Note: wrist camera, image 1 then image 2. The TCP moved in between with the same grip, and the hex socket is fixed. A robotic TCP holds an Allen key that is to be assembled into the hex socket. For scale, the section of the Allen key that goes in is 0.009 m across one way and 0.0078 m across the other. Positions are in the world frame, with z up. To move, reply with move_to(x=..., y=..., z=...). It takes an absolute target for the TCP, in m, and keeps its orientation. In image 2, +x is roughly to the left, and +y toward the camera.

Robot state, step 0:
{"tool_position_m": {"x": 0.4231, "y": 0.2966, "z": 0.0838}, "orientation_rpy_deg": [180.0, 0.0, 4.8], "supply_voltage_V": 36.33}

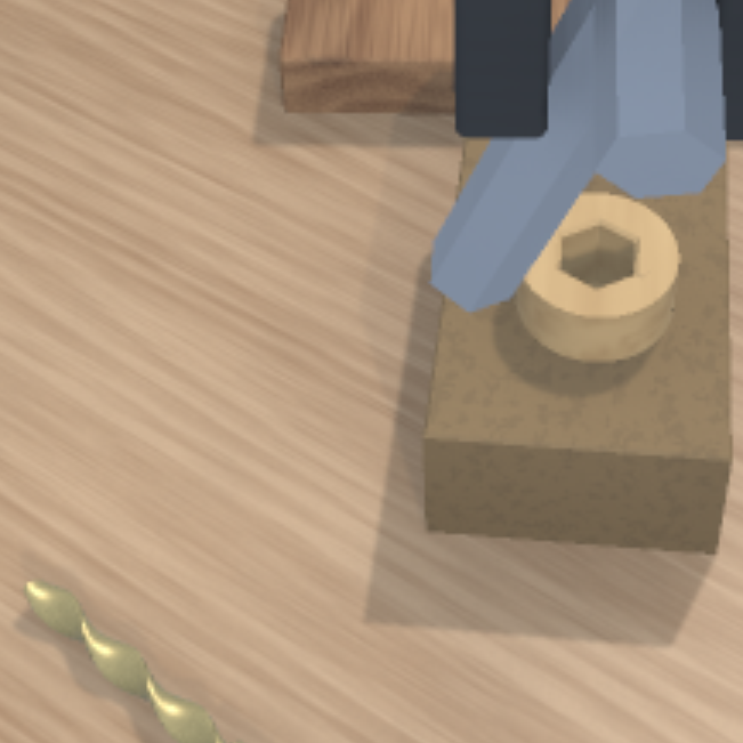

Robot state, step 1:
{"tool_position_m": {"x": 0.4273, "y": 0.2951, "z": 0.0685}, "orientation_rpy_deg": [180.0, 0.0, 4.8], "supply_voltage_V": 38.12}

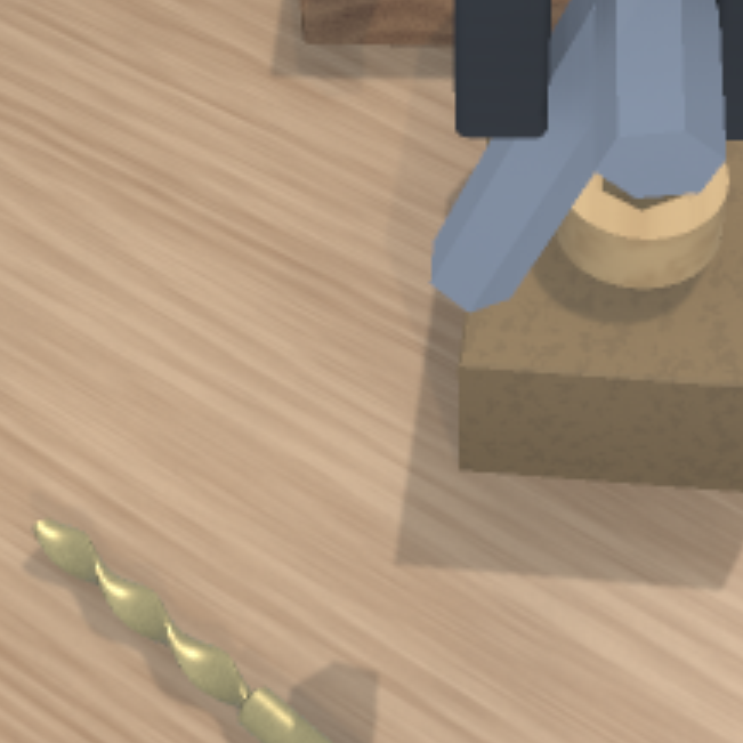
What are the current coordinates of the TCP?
{"x": 0.4273, "y": 0.2951, "z": 0.0685}
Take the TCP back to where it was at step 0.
move_to(x=0.4231, y=0.2966, z=0.0838)
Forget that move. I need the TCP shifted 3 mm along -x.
move_to(x=0.4243, y=0.2951, z=0.0685)
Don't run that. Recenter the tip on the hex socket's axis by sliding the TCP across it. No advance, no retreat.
move_to(x=0.4111, y=0.2714, z=0.0685)
